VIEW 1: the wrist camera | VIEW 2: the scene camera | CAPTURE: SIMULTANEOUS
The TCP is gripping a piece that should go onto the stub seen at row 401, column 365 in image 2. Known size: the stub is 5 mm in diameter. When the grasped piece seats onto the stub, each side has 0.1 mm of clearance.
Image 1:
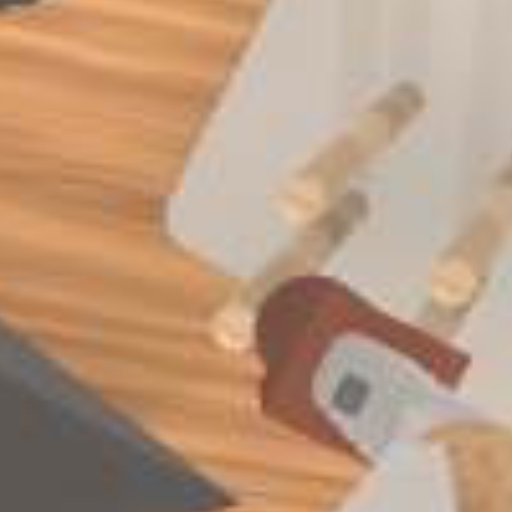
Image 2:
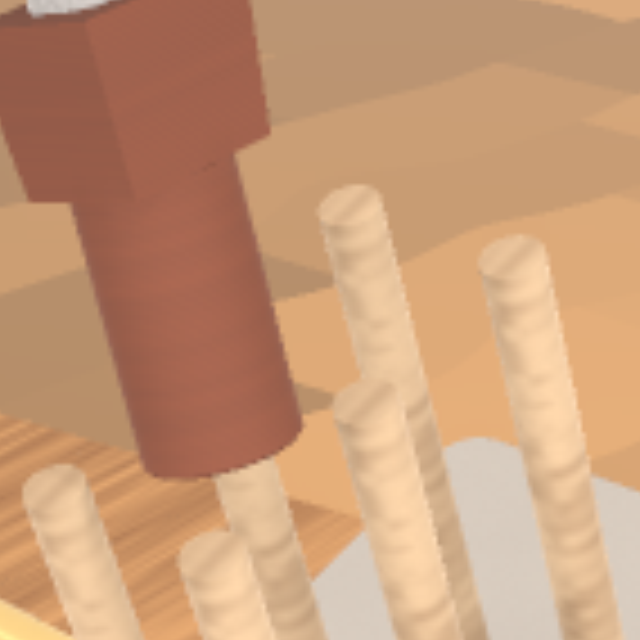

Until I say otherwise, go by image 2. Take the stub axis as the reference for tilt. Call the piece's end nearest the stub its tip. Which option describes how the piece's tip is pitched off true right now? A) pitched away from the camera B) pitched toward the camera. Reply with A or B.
B
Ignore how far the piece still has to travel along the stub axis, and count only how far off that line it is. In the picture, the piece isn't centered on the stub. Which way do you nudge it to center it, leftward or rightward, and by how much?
Rightward, 10.8 mm
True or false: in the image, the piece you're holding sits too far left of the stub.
True
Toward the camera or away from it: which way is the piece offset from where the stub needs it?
Toward
